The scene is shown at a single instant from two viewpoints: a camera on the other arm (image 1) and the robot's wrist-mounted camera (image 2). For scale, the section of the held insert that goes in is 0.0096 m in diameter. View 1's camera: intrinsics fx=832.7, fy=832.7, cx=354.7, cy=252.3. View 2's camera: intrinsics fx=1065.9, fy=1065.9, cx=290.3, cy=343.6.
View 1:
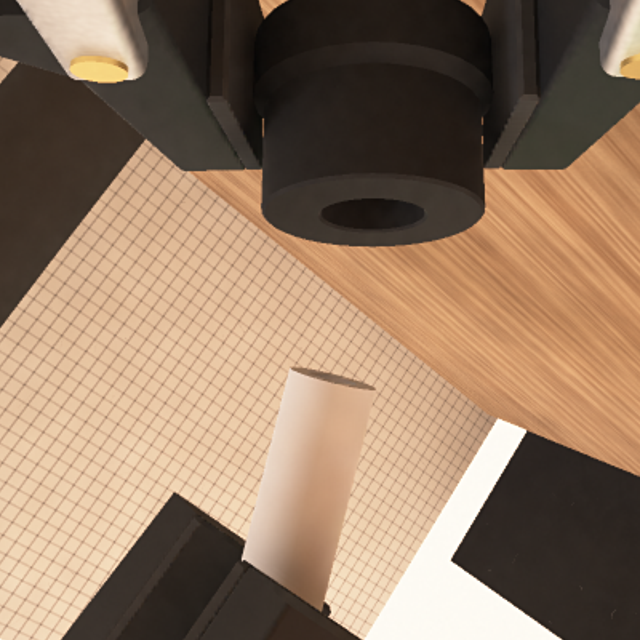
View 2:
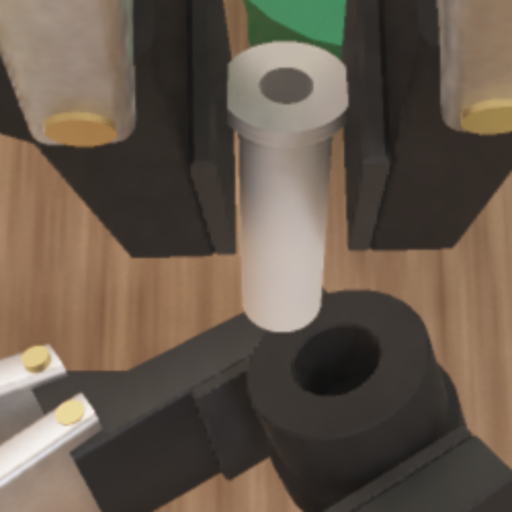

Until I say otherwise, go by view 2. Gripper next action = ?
Tilt the held insert's back end 15° left and 11° away from the camera, pivoting on its tip. Shift the held insert 3 mm right and 5 mm away from the camera. Then push it straight in.
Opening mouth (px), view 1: x=372, y=216
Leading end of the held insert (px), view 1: x=333, y=378
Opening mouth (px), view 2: x=335, y=358
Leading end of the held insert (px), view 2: x=281, y=300
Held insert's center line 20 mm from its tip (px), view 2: x=284, y=185
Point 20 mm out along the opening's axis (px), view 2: x=294, y=260
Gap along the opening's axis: 20 mm
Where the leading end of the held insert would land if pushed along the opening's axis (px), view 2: x=324, y=396
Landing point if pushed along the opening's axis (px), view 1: x=334, y=203
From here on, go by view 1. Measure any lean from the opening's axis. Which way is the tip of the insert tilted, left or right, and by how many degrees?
Right, 14 degrees
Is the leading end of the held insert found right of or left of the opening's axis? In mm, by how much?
4 mm left
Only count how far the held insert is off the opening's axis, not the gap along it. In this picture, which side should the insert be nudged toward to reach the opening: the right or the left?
It should be nudged toward the right.
